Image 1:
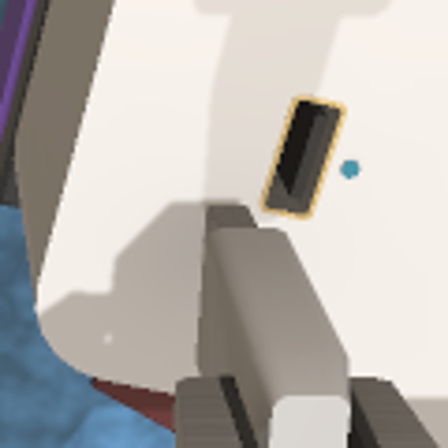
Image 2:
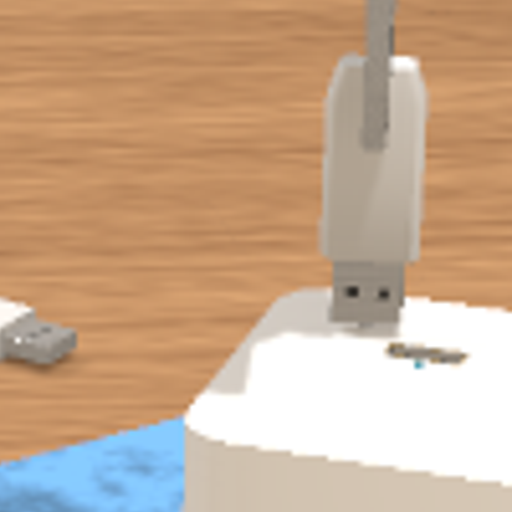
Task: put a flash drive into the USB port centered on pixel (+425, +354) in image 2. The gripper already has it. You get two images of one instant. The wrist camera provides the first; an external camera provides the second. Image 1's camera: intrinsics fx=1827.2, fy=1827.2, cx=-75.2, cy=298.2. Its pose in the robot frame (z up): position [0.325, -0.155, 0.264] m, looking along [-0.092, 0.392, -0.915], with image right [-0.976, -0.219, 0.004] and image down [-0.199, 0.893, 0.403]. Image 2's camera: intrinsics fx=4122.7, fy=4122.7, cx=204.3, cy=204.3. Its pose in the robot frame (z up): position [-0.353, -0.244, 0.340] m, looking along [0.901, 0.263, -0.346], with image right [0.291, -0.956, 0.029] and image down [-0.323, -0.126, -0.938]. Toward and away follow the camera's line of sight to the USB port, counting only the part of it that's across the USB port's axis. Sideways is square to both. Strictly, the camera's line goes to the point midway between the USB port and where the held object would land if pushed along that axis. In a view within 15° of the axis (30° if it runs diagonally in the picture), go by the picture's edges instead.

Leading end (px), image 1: (223, 255)
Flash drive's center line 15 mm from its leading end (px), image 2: (370, 236)
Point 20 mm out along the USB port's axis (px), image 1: (342, 226)
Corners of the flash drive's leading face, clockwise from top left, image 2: (332, 313), (402, 316), (401, 326), (330, 322)
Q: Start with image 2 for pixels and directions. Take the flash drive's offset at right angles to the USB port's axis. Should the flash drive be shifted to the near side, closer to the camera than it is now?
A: Yes
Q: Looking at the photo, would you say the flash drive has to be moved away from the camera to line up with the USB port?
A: No
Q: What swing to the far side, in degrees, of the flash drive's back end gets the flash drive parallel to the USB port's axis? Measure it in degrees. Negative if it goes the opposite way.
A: 0
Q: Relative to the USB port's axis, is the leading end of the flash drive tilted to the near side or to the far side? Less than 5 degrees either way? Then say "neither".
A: neither
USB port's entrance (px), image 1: (302, 158)
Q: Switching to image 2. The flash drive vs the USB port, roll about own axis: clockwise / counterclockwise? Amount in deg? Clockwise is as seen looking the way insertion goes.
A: 12 degrees counterclockwise
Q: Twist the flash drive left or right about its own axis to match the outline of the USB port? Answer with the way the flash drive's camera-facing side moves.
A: Left
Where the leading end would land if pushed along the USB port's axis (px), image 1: (220, 247)
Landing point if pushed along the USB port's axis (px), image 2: (366, 333)
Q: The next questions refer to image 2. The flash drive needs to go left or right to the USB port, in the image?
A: Right
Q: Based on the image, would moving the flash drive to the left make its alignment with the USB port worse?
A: Yes
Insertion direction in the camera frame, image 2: [-0.03, 0.94, 0.35]
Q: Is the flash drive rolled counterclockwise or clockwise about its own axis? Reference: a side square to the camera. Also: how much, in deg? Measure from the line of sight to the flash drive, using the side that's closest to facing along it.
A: Can't tell exactly from this view: somewhere between 17 degrees clockwise and 17 degrees counterclockwise. I'd look again from closer, or from another side.
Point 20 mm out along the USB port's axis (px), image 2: (431, 242)
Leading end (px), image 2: (366, 319)
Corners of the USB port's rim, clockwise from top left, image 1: (297, 98), (342, 108), (307, 216), (263, 206)
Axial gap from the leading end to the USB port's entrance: 2 mm
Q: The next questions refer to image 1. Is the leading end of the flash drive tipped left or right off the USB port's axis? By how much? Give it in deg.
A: 0 degrees
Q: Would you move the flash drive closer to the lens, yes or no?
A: Yes
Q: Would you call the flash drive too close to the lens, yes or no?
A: No
